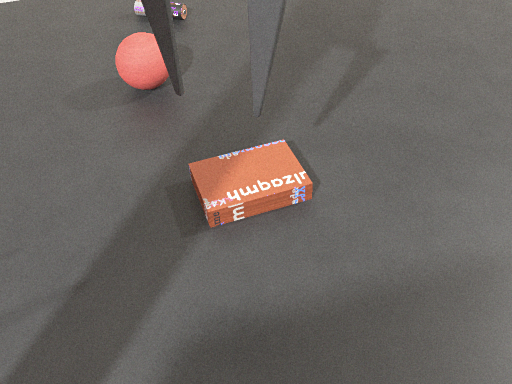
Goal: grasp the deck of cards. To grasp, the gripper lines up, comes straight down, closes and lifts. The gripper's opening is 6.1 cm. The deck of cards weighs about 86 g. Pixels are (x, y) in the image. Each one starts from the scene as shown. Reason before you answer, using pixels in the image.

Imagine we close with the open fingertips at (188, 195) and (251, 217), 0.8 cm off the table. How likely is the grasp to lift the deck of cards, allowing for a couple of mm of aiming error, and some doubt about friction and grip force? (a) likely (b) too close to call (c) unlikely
Way in: clear.
The fingers overlap it by 1.0 cm from their tips.
They meet a corner or a slope.
That's too steep for friction to hold.
Answer: c

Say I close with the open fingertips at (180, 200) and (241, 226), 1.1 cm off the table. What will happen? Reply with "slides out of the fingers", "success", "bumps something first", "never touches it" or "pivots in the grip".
Way in: clear.
The fingers overlap it by 0.8 cm from their tips.
They meet a corner or a slope.
That's too steep for friction to hold.
Answer: slides out of the fingers
